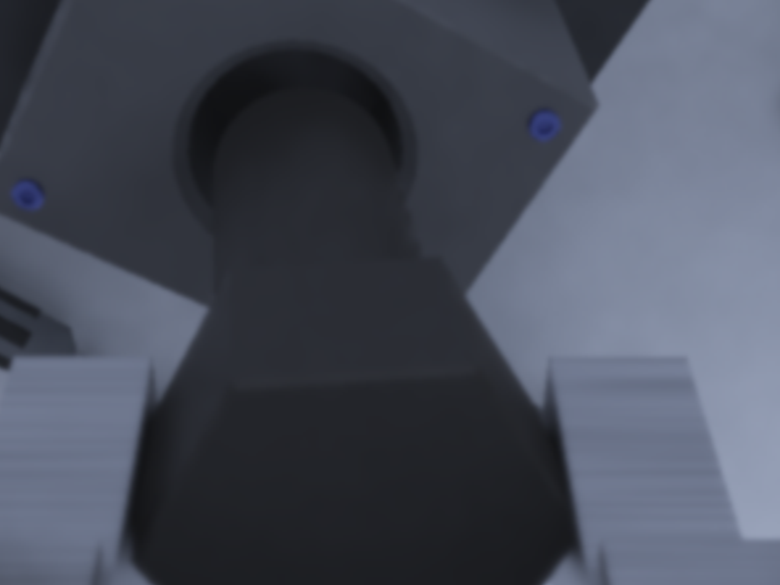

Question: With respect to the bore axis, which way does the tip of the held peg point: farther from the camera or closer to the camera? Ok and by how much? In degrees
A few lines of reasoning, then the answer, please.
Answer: Tip at (302, 170)
50 mm back along its center line: (329, 342)
If it were straight, that would be at (304, 386)
The difference has a component of 42.3 px closer to the camera
At about 8.0 px/mm, that's 42.3 / 8.0 = 5.3 mm
Its tail end leans asin(5.3 / 50) = 6° that way, so its tip points farther from the camera
Answer: 6 deg farther
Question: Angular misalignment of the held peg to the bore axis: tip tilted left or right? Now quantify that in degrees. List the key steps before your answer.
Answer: Tip at (302, 170)
50 mm back along its center line: (329, 342)
If it were straight, that would be at (304, 386)
The difference has a component of 24.5 px right
At about 9.67 px/mm, that's 24.5 / 9.67 = 2.5 mm
Its tail end leans asin(2.5 / 50) = 3° that way, so its tip points left
Answer: 3 deg left
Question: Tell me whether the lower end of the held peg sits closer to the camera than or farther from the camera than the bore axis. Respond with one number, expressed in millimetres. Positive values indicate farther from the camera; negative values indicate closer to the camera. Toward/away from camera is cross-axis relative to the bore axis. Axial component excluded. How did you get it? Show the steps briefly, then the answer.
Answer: Tip at (302, 170), bore at (295, 159)
Gap along the axis ≈ 2.7 mm
Pushed straight in, it lands at (302, 161)
Its miss has a component of 2.5 px farther from the camera
Scale that way ≈ 6.79 px/mm
Offset = 2.5 / 6.79 = 0.4 mm
Answer: 0.4
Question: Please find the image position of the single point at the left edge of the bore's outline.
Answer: (186, 158)
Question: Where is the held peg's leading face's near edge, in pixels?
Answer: (302, 98)
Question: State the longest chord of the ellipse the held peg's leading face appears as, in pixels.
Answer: 148
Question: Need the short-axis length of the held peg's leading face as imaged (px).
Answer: 140
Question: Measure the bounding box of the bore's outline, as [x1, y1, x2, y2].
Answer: [186, 55, 402, 253]
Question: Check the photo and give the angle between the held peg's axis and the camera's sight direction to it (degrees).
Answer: 20
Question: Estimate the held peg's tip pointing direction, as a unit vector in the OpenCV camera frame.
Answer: [-0.08, -0.52, 0.85]
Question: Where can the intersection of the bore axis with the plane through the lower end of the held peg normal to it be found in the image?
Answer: (295, 168)
